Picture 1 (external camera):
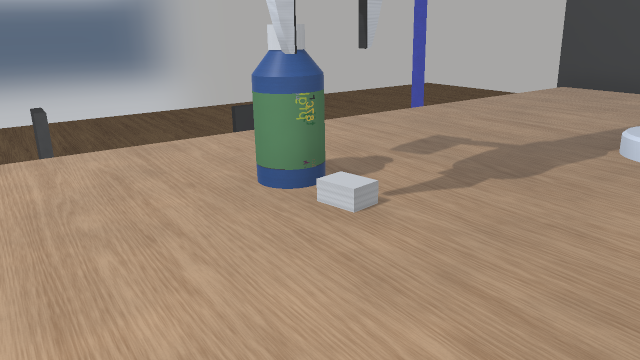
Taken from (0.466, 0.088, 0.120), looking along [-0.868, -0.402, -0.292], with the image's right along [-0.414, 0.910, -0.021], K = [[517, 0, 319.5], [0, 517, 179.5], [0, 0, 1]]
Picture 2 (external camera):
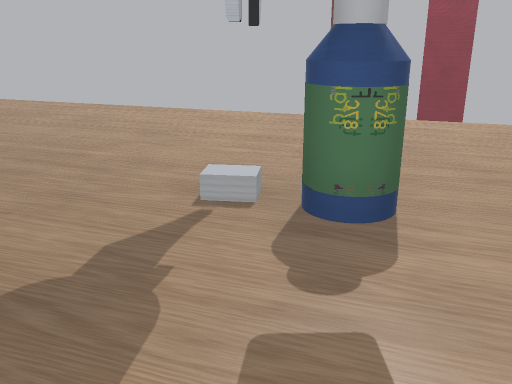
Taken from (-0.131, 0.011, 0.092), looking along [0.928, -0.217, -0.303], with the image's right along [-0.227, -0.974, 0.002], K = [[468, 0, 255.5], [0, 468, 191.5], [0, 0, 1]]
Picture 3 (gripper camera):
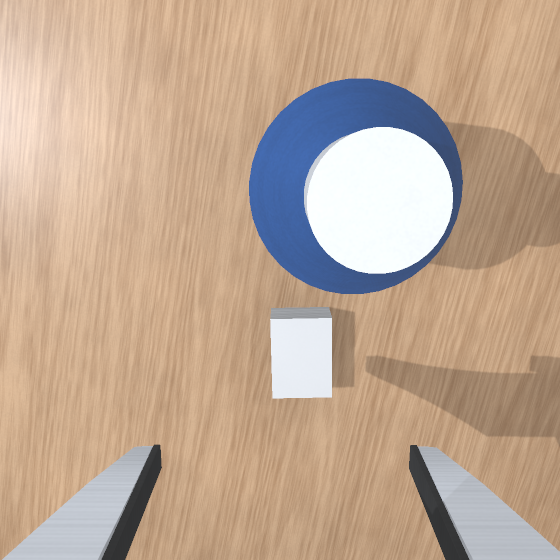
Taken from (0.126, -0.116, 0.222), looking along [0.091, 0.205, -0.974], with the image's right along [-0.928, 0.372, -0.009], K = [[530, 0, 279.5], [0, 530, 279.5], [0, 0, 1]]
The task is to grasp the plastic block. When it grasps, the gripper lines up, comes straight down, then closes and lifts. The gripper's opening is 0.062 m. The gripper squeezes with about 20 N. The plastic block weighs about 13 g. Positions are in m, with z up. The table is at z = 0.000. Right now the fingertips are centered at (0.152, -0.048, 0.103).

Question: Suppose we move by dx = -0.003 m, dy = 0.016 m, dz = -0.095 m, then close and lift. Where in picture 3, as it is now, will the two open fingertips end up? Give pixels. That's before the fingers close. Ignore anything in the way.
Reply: (232, 364) and (376, 364)

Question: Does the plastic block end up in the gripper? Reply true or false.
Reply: true

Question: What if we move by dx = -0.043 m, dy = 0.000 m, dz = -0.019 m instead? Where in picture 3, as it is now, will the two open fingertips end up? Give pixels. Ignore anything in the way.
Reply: (318, 367) and (542, 367)

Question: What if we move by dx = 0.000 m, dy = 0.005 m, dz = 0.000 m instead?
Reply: (169, 471) and (415, 471)

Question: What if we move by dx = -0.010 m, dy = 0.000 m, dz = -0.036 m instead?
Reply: (215, 382) and (412, 383)
